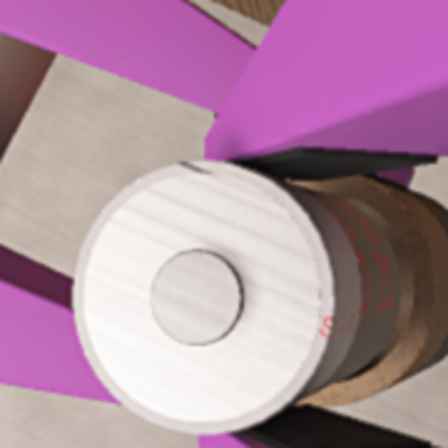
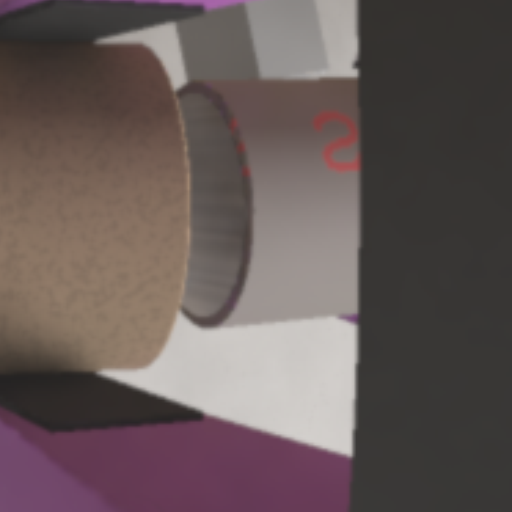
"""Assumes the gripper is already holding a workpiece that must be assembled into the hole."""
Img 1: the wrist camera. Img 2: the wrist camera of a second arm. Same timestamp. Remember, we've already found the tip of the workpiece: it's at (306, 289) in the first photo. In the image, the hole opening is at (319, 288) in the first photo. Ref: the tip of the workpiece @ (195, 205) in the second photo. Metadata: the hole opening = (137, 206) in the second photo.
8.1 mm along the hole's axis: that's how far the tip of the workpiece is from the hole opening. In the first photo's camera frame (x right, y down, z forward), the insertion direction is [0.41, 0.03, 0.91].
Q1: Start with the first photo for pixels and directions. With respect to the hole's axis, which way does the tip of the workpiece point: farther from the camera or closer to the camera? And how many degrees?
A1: Farther, 5 degrees
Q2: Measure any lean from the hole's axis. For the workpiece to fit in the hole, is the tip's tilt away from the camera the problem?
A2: Yes
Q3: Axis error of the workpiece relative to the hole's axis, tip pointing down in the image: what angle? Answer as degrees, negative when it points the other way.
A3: 0
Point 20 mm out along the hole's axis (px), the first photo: (284, 291)
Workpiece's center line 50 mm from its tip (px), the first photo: (224, 295)
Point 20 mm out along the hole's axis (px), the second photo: (277, 204)
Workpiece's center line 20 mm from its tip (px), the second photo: (325, 197)
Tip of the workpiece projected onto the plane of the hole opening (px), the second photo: (137, 205)
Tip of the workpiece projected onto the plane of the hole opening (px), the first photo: (319, 288)
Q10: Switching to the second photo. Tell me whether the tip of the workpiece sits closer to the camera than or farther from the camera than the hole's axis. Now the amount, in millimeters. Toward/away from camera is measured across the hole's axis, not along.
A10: 0.0 mm
